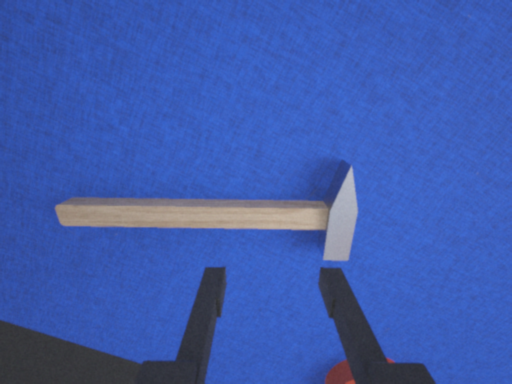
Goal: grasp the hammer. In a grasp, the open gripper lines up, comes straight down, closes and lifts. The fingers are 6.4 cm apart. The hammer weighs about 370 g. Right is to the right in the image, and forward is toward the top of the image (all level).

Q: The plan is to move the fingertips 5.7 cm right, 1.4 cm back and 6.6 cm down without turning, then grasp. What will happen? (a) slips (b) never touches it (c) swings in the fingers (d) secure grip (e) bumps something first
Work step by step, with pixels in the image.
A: Open fingertips: (293, 239) and (359, 239)
Their height above the table: 1.1 cm
Way in: clear.
The fingers overlap it by 1.3 cm from their tips.
Width at the pads: 2.3 cm
Once gripped, the pads press on it head-on.
Weight: about 370 g
Center of mass: (315, 218), 3.0 cm horizontally from the middle of where it's gripped
The pads can hold that.
Answer: d

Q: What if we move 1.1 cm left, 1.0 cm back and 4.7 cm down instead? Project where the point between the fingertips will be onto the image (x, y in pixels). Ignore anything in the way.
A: (256, 246)
